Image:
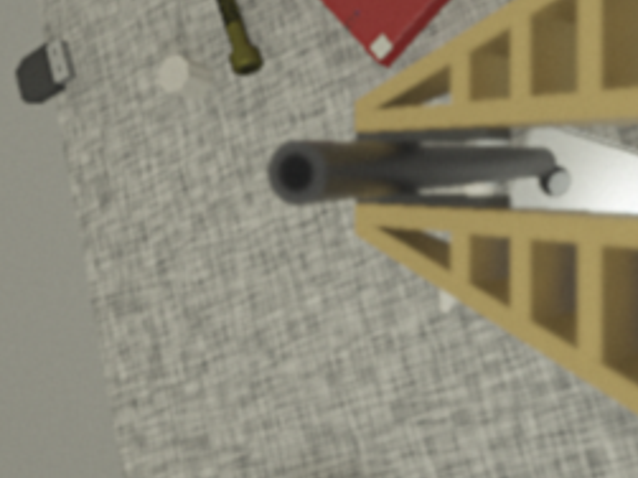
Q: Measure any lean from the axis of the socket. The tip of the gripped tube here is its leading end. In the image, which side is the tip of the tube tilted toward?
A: Right
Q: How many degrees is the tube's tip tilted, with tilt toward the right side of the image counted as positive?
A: 5°
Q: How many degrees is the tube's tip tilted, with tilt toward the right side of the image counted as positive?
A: 5°
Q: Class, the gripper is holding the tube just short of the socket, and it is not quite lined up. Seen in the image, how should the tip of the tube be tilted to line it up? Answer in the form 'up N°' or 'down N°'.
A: down 5°
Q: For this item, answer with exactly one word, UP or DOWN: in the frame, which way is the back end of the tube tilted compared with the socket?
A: DOWN
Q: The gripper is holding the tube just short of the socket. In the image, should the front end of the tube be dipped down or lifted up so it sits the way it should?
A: down
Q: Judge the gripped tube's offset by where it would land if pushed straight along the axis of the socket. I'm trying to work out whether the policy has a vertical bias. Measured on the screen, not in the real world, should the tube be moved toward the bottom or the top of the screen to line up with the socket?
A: Bottom
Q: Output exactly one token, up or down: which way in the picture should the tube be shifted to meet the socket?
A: down
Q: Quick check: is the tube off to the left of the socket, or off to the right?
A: It's off to the left.
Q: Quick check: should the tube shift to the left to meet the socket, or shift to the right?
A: It should shift to the right.
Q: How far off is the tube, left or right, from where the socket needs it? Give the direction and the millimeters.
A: 2 mm left
